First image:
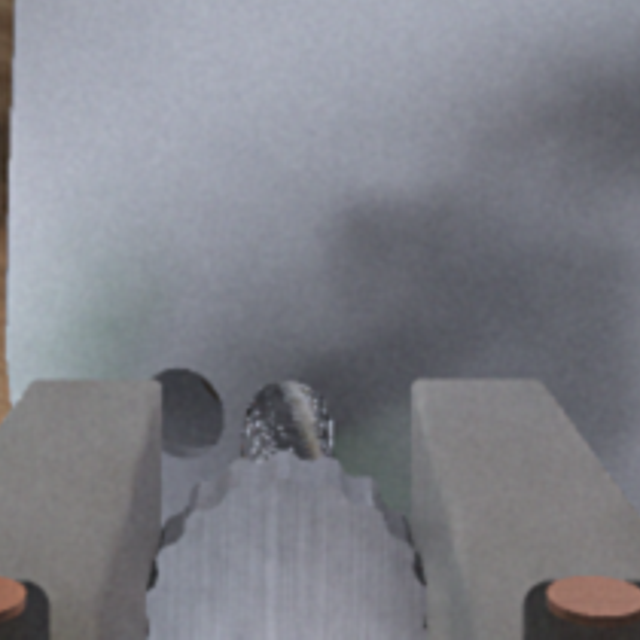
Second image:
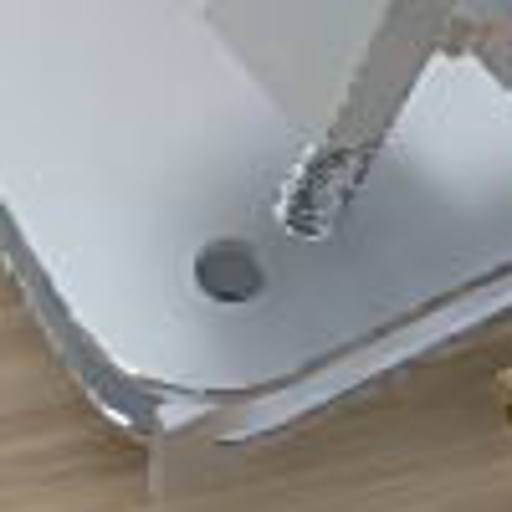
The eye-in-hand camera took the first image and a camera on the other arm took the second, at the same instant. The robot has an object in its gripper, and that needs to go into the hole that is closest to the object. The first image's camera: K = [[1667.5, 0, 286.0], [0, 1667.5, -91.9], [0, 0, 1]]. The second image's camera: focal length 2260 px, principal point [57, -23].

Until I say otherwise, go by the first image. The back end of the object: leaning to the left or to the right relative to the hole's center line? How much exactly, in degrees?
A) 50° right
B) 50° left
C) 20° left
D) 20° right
D
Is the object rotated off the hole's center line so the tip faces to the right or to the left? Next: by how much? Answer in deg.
Left, 20°
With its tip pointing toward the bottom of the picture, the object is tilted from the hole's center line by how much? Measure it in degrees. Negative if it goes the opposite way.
2
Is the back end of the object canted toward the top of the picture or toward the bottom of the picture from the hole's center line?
Up
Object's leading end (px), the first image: [286, 421]
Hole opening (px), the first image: [181, 413]
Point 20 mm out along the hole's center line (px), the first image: [87, 491]
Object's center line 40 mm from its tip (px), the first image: [287, 603]
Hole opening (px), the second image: [230, 269]
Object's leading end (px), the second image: [304, 216]
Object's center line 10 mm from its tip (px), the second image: [334, 161]
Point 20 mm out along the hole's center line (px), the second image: [243, 185]
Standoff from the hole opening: 1.4 mm
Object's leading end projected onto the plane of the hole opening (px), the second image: [303, 221]
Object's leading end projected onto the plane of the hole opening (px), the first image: [291, 416]
